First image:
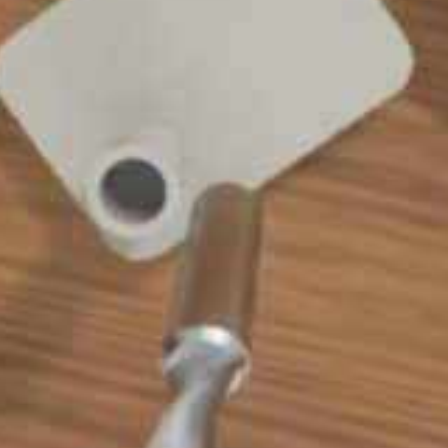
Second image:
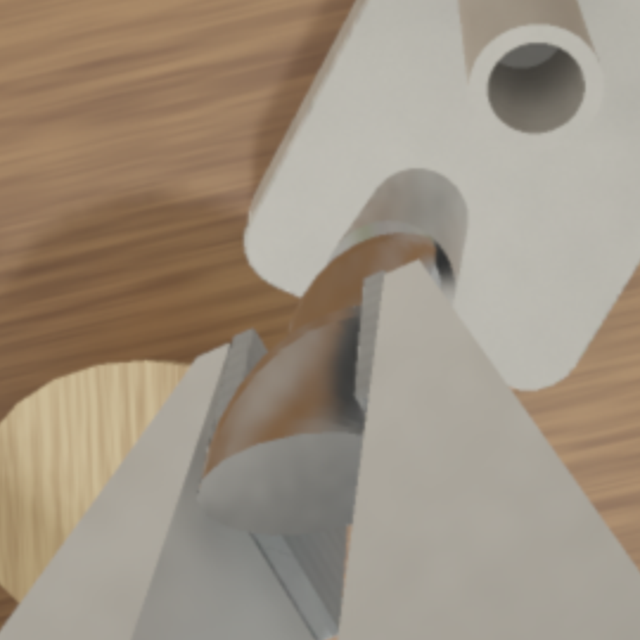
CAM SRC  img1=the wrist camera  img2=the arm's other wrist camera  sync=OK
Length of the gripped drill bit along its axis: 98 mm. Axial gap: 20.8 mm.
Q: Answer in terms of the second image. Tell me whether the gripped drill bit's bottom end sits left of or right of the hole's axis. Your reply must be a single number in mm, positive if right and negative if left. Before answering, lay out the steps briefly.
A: Leading end at (417, 217), hole at (536, 88)
Gap along the axis ≈ 20.8 mm
Pushed straight in, it lands at (416, 146)
Its miss has a component of 126.3 px left
Scale that way ≈ 7.56 px/mm
Offset = 126.3 / 7.56 = 16.7 mm
=> -16.7

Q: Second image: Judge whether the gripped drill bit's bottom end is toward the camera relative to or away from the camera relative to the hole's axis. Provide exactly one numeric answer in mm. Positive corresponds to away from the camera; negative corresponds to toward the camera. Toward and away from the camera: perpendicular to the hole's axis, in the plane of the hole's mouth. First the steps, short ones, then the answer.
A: Leading end at (417, 217), hole at (536, 88)
Gap along the axis ≈ 20.8 mm
Pushed straight in, it lands at (416, 146)
Its miss has a component of 43.0 px away from the camera
Scale that way ≈ 6.97 px/mm
Offset = 43.0 / 6.97 = 6.2 mm
=> 6.2

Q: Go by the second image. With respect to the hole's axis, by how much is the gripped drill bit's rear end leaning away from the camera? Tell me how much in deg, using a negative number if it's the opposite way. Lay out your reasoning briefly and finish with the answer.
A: Leading end at (417, 217)
50 mm back along its center line: (381, 303)
If it were straight, that would be at (424, 473)
The difference has a component of 157.2 px toward the camera
At about 9.87 px/mm, that's 157.2 / 9.87 = 15.9 mm
Its rear end leans asin(15.9 / 50) = 19° that way, so its leading end points away from the camera
=> -19

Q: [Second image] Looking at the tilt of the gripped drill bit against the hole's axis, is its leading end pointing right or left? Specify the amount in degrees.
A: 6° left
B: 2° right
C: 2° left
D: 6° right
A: B
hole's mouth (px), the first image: (133, 192)
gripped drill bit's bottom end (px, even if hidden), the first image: (227, 211)
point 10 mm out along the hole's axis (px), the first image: (128, 200)
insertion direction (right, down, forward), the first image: [-0.03, -0.27, 0.96]
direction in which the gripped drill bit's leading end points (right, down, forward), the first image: [0.05, -0.56, 0.83]
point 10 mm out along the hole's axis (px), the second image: (543, 118)
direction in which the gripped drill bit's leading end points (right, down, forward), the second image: [0.03, -0.02, 1.00]
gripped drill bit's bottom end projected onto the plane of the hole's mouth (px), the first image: (226, 192)
